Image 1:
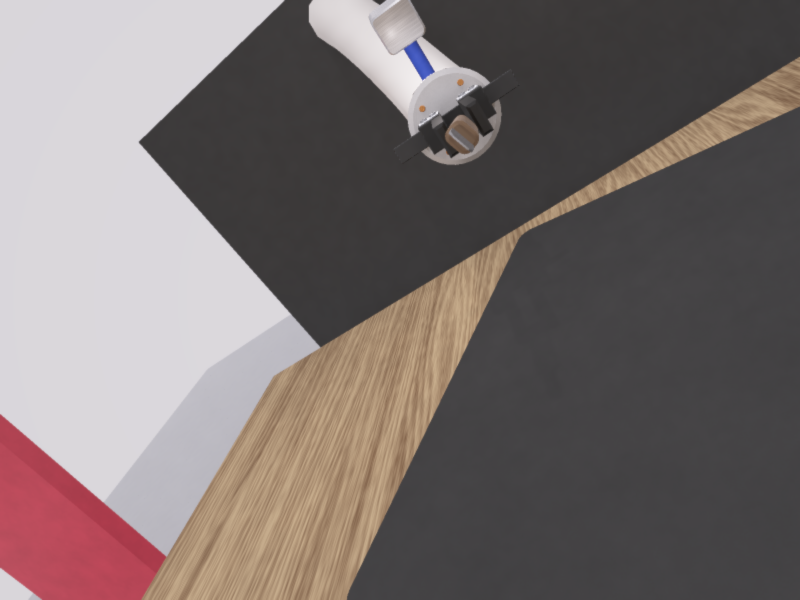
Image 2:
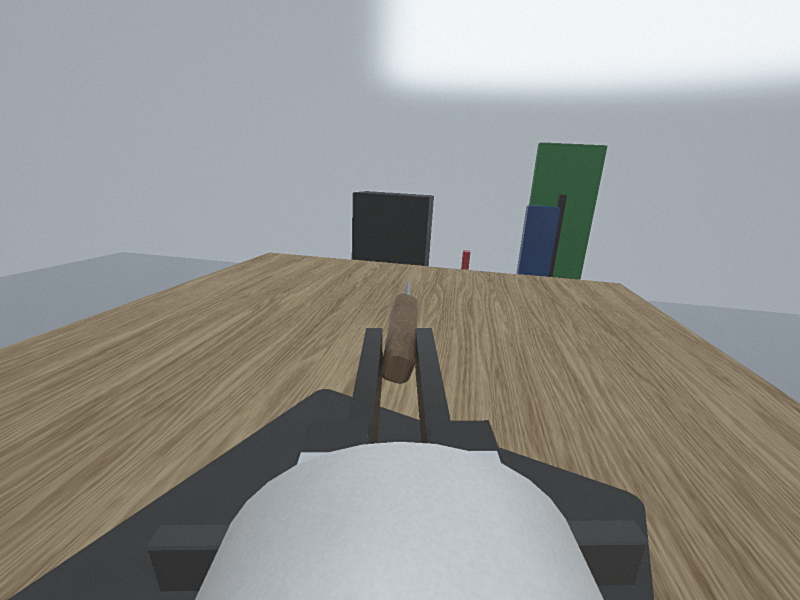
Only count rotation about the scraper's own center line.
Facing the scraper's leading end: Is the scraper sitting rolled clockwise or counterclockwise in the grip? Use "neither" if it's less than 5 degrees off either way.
counterclockwise
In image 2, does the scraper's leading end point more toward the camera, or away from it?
away
